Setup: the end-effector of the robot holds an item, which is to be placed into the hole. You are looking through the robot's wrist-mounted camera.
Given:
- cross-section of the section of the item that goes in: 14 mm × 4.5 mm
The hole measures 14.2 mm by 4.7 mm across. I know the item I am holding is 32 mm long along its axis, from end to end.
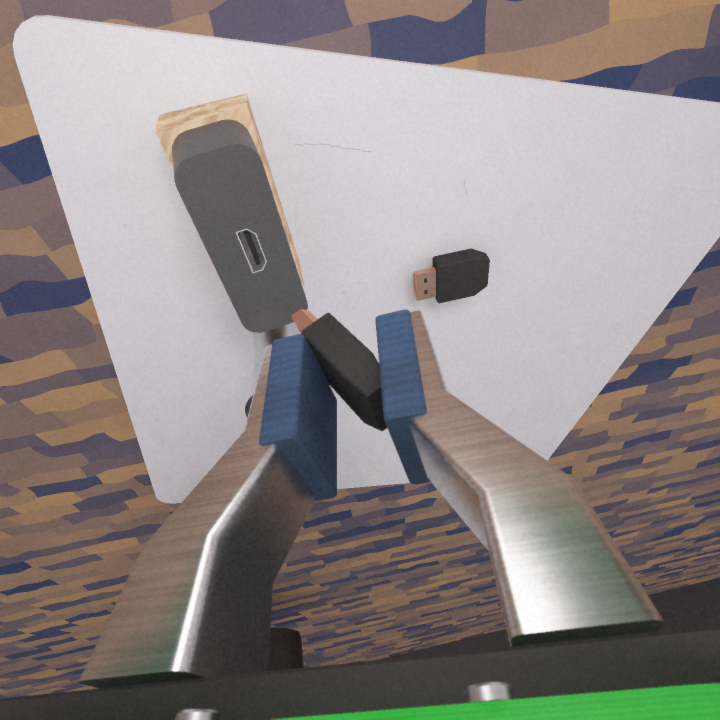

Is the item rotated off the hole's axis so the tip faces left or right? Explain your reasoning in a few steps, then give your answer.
Tip at (307, 328)
30 mm back along its center line: (380, 402)
If it were straight, that would be at (341, 420)
The difference has a component of 42.9 px right
At about 4.84 px/mm, that's 42.9 / 4.84 = 8.9 mm
Its back end leans asin(8.9 / 30) = 17° that way, so its tip points left
Final answer: Left

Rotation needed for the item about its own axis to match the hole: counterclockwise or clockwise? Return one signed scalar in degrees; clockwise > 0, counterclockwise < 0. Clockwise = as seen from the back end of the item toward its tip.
6

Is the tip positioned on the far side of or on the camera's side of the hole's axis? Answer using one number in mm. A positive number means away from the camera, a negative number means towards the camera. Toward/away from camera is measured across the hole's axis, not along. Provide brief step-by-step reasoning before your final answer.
Tip at (307, 328), hole at (253, 250)
Gap along the axis ≈ 39.7 mm
Pushed straight in, it lands at (277, 247)
Its miss has a component of 3.9 px away from the camera
Scale that way ≈ 2.94 px/mm
Offset = 3.9 / 2.94 = 1.3 mm
Final answer: 1.3
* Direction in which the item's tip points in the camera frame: [-0.57, -0.55, 0.60]
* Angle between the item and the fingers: 33°
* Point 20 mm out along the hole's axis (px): (264, 288)
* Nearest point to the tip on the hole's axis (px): (277, 334)
